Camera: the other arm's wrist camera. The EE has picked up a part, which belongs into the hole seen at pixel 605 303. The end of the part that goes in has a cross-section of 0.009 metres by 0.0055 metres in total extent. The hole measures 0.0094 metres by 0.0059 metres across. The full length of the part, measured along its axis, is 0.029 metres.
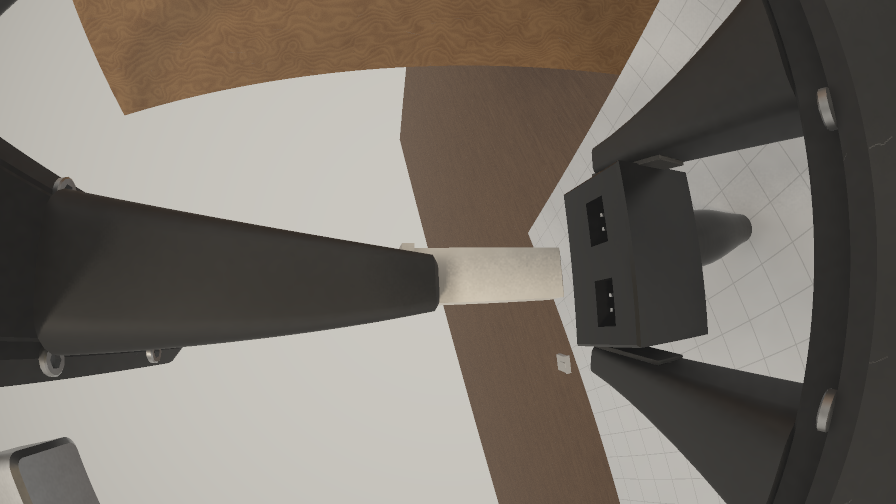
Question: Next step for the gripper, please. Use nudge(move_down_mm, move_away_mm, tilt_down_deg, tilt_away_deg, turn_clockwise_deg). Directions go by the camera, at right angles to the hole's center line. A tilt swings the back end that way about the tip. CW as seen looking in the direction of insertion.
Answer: nudge(6.0, -0.5, 0, 0, 1)

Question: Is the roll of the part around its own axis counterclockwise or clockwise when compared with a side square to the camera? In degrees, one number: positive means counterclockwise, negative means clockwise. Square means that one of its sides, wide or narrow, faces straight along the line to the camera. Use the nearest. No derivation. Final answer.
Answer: 8

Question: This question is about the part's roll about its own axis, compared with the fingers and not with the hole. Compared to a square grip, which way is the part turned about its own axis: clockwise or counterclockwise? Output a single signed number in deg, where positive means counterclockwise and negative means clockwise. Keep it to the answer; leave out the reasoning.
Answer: 1

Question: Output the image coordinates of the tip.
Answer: (555,274)

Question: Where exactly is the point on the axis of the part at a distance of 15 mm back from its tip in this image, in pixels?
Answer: (479,276)

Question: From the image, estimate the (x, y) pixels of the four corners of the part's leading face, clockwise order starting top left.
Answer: (546,253), (560,247), (565,296), (550,299)

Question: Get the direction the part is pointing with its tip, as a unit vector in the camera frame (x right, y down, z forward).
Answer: [0.97, 0.00, 0.24]

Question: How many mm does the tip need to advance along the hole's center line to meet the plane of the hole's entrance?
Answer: 11 mm

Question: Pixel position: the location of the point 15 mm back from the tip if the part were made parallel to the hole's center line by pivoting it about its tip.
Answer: (480,276)

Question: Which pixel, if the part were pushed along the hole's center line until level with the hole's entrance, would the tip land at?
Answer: (602,273)
